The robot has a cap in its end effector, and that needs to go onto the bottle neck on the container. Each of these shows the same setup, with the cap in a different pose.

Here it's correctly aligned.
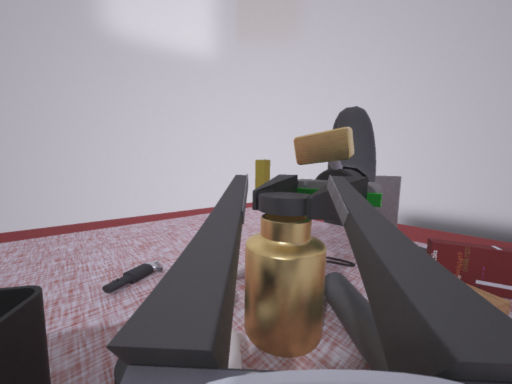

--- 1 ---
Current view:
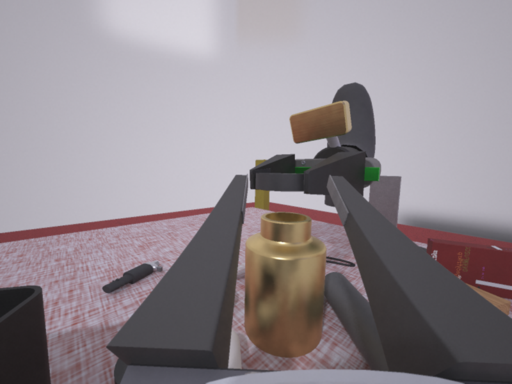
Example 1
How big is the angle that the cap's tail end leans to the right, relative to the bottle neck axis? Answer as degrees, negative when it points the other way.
0
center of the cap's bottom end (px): [283, 188]
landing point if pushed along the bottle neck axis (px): [282, 216]

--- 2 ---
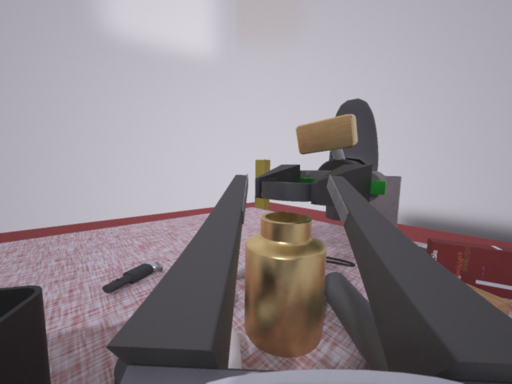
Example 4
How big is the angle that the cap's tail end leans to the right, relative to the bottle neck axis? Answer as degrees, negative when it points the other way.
1
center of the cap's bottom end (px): [289, 198]
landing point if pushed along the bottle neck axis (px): [288, 217]

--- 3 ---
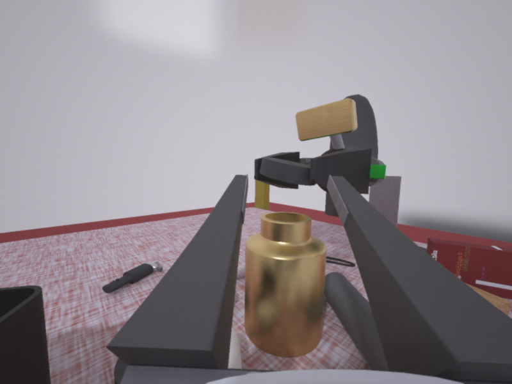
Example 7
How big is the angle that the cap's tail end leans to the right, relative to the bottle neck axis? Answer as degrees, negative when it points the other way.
11
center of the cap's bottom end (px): [287, 178]
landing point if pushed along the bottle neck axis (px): [285, 216]

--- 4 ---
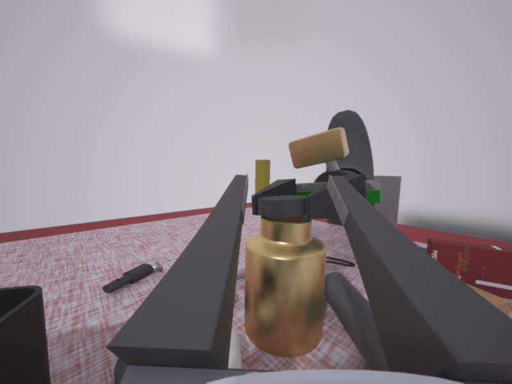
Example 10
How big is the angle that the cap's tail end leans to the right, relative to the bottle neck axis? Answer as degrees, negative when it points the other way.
-5
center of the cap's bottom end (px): [285, 212]
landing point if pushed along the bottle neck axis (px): [285, 216]

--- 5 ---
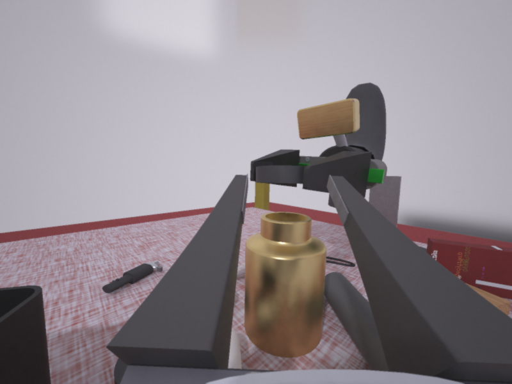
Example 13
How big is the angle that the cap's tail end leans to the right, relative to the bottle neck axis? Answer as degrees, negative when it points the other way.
0
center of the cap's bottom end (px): [283, 183]
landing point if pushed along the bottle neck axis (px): [282, 216]
